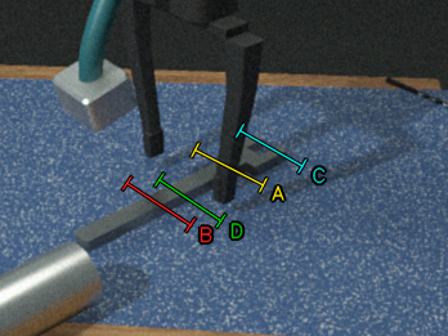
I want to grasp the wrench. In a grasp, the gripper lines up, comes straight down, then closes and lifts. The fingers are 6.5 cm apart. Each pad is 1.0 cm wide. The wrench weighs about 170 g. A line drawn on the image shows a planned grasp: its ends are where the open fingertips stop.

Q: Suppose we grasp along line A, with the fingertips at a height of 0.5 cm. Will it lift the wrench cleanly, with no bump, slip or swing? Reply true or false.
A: true
